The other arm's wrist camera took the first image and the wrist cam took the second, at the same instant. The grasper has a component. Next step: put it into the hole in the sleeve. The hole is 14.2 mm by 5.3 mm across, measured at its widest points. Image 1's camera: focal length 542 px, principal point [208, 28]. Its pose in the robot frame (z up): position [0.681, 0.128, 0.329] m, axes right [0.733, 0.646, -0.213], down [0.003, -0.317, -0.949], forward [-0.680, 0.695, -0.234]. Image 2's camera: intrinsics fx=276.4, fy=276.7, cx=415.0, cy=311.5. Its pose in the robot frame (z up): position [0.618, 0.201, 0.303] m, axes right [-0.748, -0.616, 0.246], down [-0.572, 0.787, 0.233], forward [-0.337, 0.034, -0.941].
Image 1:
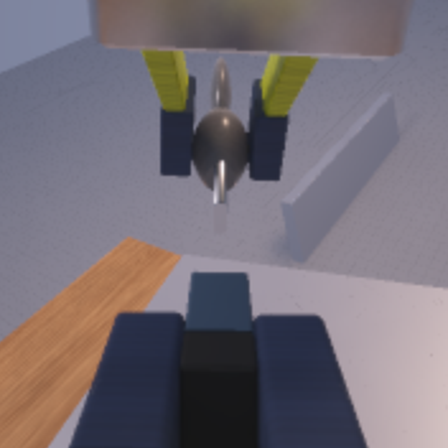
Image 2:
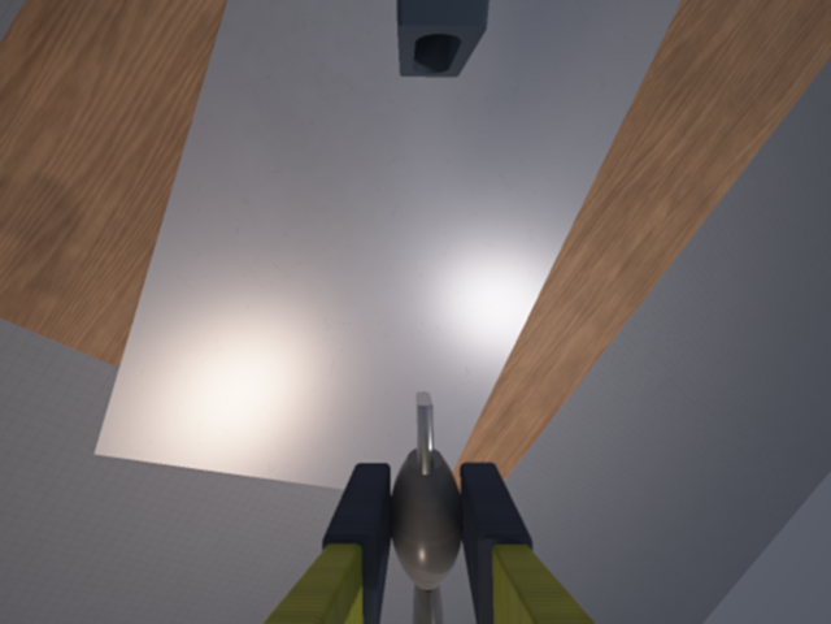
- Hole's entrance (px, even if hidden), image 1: [219, 328]
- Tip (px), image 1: [220, 218]
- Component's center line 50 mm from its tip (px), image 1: [220, 110]
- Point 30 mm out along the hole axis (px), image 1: [219, 250]
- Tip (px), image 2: [423, 398]
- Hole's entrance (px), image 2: [434, 57]
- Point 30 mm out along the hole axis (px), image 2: [429, 275]
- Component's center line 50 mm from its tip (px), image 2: [427, 591]
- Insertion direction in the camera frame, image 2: [0.00, -0.89, -0.47]
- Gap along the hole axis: 65.8 mm
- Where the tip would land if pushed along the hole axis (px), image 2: [430, 71]
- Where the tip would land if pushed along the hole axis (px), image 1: [219, 365]

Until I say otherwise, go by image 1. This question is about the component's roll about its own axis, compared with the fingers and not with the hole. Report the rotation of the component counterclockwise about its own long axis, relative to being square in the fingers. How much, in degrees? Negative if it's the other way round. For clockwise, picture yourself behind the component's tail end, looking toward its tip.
-3

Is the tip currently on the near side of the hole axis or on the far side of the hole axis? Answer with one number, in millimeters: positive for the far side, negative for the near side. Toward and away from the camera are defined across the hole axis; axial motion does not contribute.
6.1

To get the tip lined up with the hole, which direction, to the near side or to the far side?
Near side

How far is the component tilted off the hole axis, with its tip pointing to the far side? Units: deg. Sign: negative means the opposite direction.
28
